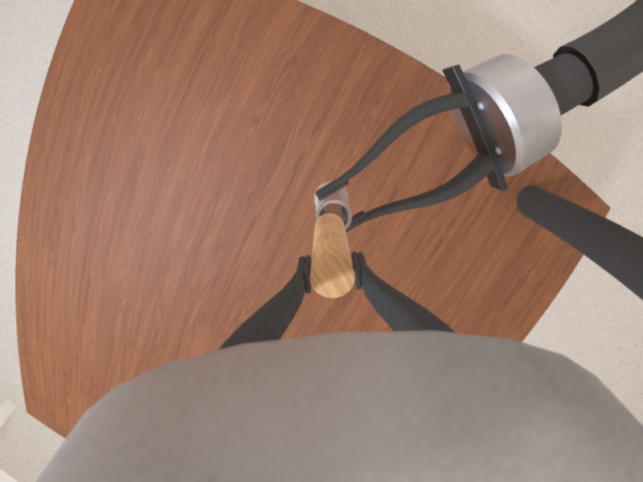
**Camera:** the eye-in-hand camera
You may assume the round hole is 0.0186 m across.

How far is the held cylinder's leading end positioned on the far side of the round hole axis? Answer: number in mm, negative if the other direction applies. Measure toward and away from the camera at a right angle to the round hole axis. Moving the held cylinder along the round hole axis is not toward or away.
+4.5
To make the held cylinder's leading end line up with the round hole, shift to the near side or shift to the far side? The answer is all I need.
Near side
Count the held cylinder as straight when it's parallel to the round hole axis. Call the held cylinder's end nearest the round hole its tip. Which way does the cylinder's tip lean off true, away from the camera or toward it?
Away
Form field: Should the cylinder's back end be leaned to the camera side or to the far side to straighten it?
The back end should be leaned 6.4° to the far side.
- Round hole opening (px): (333, 217)
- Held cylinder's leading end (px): (329, 227)
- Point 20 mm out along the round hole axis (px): (335, 228)
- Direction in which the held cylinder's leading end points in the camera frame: [0.00, -0.29, 0.96]
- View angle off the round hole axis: 19.4°
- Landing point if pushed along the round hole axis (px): (329, 224)
